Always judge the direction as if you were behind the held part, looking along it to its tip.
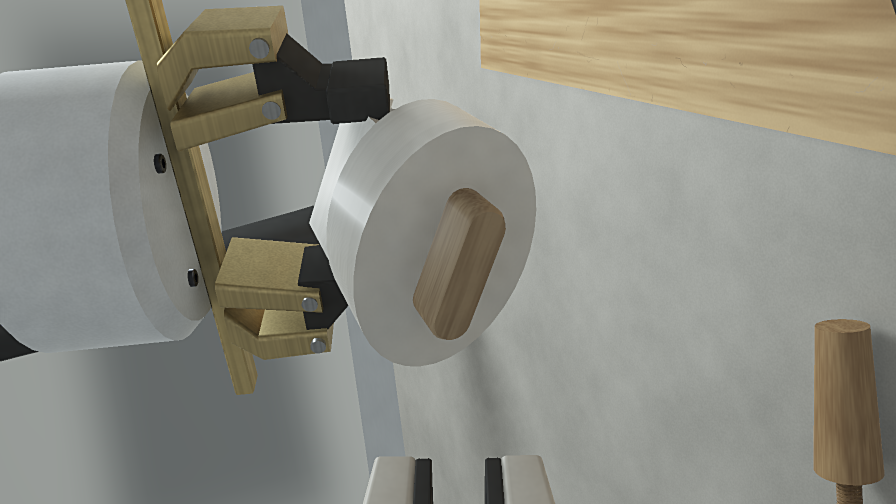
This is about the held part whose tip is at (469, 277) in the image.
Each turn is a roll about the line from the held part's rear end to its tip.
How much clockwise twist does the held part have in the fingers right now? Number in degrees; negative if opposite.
-26.7
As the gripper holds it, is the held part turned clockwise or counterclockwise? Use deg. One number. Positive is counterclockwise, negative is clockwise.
+26.7
